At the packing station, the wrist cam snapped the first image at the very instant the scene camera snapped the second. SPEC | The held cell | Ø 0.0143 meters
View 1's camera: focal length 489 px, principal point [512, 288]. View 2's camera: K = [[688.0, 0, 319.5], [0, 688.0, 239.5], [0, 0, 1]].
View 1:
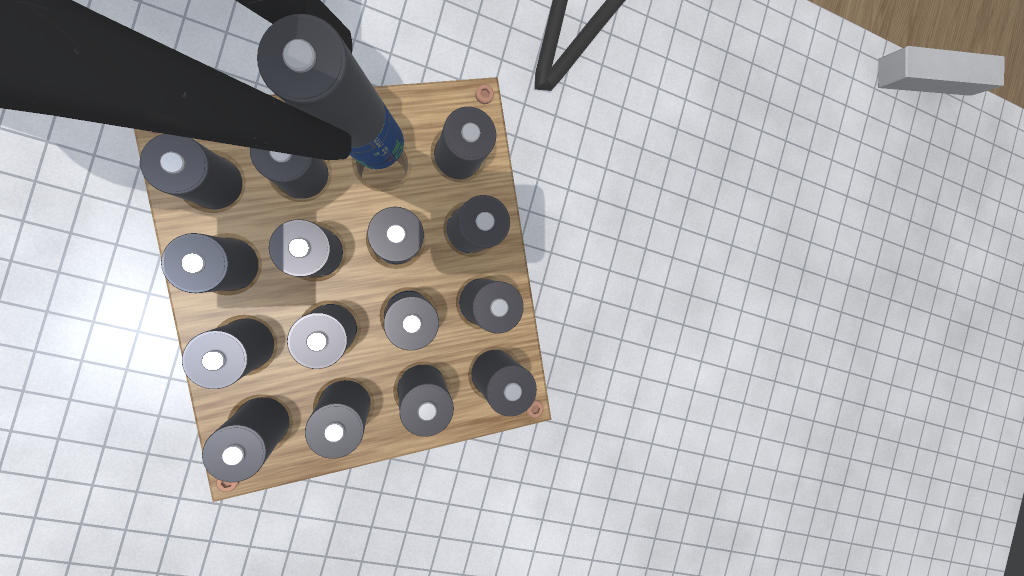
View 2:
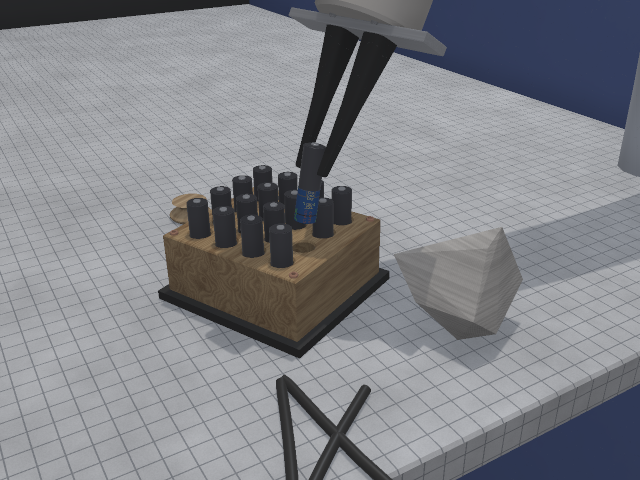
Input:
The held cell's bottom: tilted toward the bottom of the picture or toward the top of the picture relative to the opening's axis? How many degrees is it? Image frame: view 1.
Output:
Down, 1°
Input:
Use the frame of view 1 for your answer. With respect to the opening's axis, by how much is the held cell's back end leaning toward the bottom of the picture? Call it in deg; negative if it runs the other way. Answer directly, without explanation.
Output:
-1
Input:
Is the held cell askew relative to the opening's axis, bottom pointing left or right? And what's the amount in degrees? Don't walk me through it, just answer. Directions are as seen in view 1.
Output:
Right, 11°
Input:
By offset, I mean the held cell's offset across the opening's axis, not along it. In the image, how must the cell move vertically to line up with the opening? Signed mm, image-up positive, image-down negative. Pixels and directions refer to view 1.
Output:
-1.1 mm
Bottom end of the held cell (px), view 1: [376, 142]
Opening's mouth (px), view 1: [382, 162]
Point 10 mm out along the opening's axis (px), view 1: [381, 154]
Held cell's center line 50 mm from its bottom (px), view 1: [301, 57]
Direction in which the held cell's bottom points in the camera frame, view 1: [-0.03, -0.03, 1.00]
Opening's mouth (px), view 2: [303, 246]
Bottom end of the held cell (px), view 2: [304, 220]
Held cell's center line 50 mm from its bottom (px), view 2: [315, 145]
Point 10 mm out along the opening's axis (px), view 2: [302, 232]
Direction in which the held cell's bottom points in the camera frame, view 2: [-0.14, 0.93, 0.34]
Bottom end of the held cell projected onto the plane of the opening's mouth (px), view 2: [305, 246]
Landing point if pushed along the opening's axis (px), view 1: [379, 158]
